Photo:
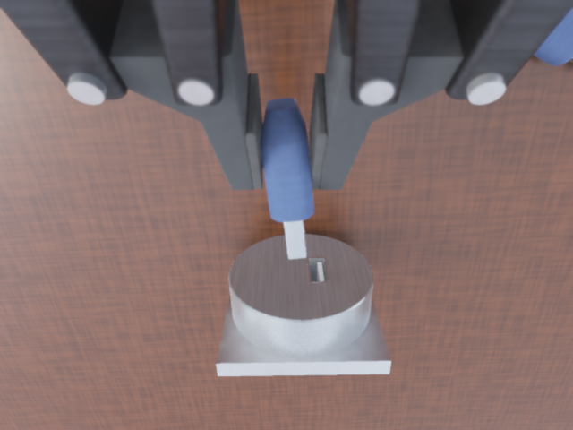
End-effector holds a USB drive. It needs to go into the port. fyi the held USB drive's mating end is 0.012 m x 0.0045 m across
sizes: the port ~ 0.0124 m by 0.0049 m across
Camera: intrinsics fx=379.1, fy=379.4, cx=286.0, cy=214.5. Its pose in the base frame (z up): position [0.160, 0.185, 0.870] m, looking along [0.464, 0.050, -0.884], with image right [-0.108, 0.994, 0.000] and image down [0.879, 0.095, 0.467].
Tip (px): (297, 245)
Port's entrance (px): (317, 269)
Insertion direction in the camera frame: [0.02, 0.88, 0.47]
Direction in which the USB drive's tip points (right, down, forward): [0.11, 0.88, 0.47]
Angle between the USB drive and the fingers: 39.1 degrees
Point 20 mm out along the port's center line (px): (319, 212)
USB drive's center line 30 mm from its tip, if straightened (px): (296, 129)
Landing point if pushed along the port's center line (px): (297, 300)
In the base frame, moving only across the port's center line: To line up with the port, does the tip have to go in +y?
Yes
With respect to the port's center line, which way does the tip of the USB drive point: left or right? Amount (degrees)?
Right, 5.1 degrees
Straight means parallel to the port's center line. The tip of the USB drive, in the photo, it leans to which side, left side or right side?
right
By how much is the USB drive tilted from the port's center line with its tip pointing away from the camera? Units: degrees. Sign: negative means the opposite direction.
0.5
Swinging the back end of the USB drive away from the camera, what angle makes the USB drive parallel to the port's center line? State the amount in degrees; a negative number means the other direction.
0.5
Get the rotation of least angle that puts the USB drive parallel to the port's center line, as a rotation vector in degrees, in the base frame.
[0, 0, -5]
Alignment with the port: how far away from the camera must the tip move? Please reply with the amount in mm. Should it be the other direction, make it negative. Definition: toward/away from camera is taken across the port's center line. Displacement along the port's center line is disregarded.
14.7
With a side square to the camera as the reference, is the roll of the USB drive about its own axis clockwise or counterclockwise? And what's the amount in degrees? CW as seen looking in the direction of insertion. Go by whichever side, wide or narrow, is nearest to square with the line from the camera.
Clockwise, 2.2 degrees
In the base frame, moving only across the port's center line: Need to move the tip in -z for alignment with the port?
Yes
